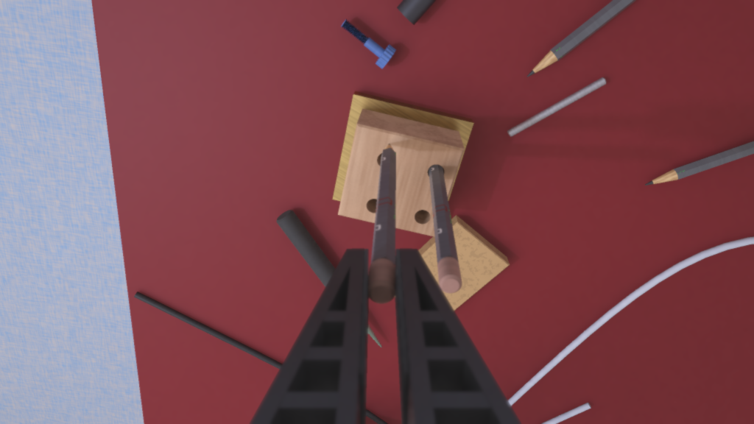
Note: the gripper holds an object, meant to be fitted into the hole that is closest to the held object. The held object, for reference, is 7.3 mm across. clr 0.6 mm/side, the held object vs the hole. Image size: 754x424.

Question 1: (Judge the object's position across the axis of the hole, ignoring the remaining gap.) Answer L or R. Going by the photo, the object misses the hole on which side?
R
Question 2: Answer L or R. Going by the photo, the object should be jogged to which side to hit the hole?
L
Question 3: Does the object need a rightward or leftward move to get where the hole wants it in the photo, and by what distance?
Leftward, 1 mm
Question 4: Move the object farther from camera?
Yes
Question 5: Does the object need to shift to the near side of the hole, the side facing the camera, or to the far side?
far
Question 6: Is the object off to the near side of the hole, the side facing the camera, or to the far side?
near
